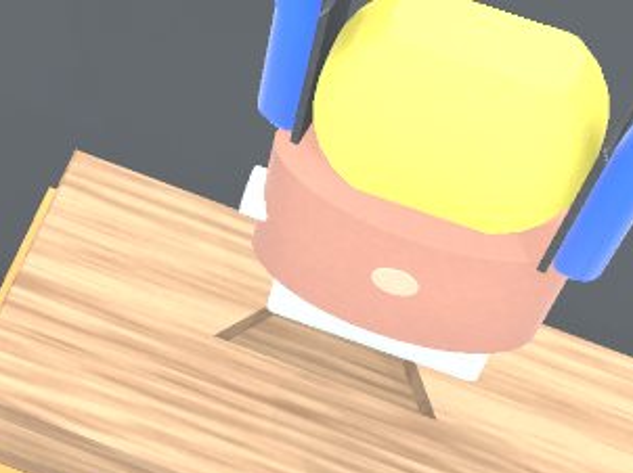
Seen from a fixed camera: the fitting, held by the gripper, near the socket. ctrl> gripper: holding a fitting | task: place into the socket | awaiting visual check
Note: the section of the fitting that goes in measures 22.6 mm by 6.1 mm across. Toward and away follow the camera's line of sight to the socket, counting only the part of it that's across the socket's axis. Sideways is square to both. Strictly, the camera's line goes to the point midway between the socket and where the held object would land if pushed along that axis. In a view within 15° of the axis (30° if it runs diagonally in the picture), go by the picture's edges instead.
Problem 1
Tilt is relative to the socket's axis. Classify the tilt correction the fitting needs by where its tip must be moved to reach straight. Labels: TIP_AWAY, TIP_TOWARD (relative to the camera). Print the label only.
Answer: TIP_TOWARD
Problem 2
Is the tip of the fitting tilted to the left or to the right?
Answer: The tip is tilted to the right.
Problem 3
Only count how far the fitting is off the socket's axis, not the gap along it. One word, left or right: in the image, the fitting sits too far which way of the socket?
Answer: right
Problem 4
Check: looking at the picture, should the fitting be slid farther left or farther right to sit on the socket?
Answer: Farther left
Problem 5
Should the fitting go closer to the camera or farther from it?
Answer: Farther
